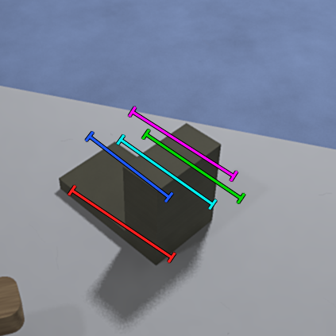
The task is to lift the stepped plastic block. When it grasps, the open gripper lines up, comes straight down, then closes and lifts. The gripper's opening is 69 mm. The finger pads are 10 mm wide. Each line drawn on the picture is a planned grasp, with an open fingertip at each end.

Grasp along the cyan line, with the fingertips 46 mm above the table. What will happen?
It's held firmly, and lifts cleanly.
